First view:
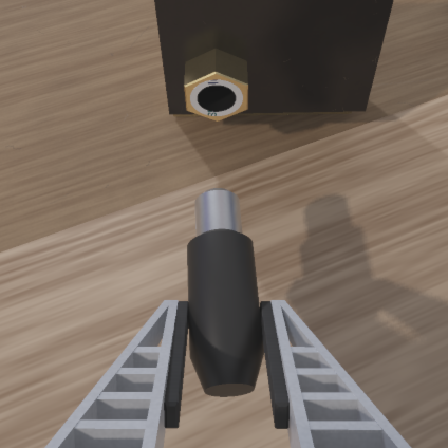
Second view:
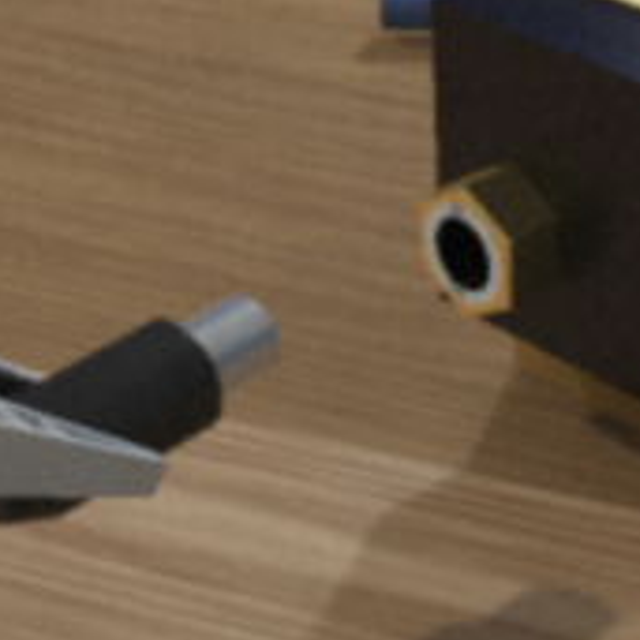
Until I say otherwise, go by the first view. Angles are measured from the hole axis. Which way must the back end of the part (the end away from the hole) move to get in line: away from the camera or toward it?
Toward it
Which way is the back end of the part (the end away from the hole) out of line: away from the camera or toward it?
Away from the camera
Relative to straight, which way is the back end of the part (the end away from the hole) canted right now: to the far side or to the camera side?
Far side
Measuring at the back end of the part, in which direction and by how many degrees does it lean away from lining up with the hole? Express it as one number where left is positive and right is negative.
-3°
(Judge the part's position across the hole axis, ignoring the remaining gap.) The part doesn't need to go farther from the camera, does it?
Yes, it does.
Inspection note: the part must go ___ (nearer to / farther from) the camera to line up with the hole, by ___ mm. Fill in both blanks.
Farther from, 3.8 mm
